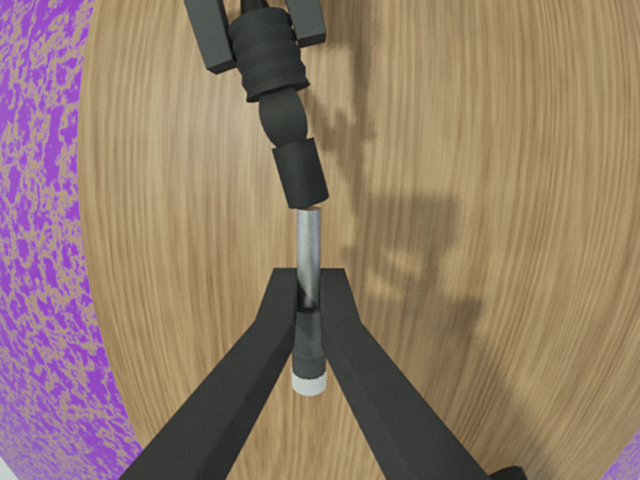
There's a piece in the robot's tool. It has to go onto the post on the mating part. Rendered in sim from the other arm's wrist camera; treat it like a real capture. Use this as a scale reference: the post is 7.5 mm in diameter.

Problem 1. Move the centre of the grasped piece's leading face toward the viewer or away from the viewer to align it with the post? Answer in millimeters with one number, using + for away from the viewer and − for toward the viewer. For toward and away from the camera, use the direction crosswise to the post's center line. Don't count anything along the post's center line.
-0.2
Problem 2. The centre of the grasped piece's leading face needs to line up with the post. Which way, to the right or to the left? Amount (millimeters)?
0.0 mm
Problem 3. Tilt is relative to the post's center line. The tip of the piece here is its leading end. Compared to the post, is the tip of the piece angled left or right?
Right.
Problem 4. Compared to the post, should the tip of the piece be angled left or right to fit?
Left.
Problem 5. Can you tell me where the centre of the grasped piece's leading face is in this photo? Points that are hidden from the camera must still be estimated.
[309, 202]
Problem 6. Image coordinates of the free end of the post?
[309, 208]
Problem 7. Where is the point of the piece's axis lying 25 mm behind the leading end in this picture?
[286, 120]
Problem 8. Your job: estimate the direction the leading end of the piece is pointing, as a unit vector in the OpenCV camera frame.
[0.26, 0.91, 0.32]
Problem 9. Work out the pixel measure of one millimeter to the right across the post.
3.4
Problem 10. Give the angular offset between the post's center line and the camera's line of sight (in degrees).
78 degrees
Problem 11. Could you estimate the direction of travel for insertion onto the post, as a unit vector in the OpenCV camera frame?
[-0.01, 0.95, 0.31]
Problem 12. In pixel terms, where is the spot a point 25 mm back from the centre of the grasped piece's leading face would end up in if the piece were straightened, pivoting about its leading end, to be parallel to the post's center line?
[309, 117]
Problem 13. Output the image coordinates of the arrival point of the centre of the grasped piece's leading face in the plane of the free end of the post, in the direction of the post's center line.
[309, 208]
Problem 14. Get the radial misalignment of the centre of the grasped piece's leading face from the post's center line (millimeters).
0.2 mm
